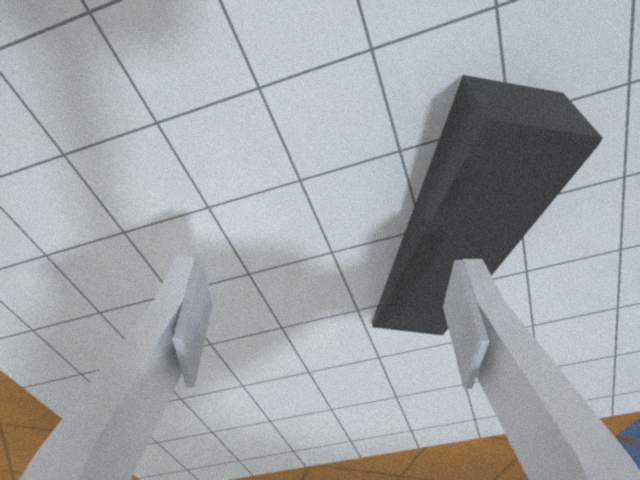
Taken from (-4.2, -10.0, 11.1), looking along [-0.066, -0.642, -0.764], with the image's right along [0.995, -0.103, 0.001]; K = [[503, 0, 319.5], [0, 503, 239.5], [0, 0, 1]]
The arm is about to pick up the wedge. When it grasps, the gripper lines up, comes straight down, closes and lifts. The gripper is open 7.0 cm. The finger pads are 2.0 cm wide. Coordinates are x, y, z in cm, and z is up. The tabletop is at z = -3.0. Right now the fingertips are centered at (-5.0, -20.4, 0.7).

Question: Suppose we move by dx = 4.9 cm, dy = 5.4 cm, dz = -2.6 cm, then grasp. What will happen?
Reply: A finger catches its edge, and pushes it aside.

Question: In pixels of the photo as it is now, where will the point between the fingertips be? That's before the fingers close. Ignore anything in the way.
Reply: (499, 48)

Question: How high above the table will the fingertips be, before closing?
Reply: 1.1 cm

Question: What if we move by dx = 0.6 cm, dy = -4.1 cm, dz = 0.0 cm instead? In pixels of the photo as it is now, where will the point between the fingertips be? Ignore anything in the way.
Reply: (357, 365)

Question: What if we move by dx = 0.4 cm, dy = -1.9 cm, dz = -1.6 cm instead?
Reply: (346, 288)

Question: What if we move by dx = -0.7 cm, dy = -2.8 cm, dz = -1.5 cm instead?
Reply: (315, 311)

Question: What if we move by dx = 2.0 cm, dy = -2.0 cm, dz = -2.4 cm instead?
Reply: (389, 271)

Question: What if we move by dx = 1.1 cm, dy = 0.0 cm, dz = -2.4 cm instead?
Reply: (360, 228)

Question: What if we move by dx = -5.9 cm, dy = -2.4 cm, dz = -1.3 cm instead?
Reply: (167, 316)
